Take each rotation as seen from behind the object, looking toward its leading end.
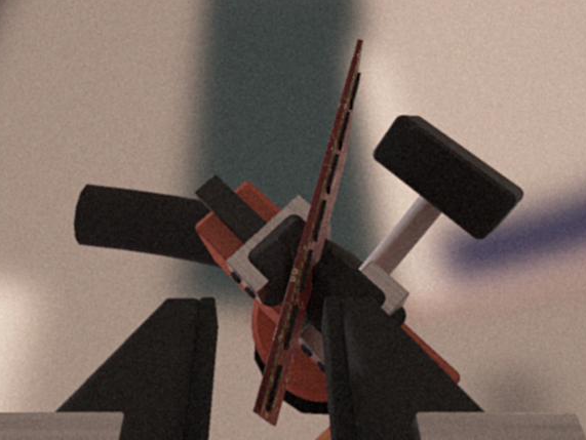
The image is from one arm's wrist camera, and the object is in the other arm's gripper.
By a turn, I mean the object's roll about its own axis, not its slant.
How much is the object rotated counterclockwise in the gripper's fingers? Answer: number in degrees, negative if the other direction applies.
-30
